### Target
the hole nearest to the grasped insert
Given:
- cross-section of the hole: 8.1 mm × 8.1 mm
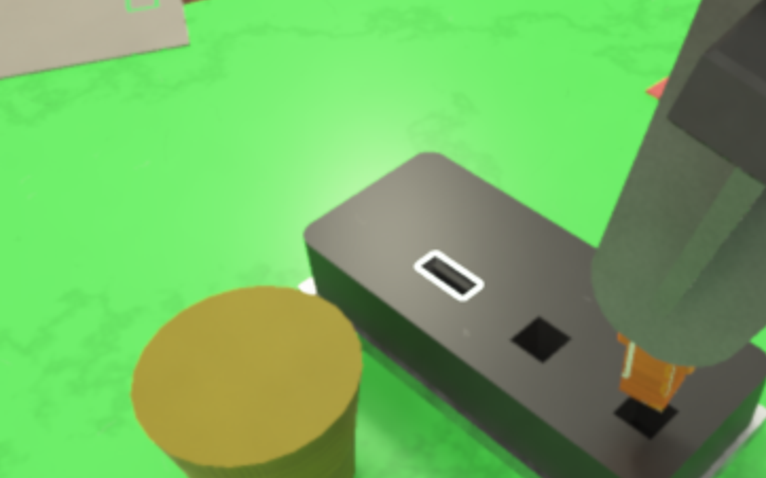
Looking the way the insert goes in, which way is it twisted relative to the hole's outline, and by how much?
Counterclockwise, 9°
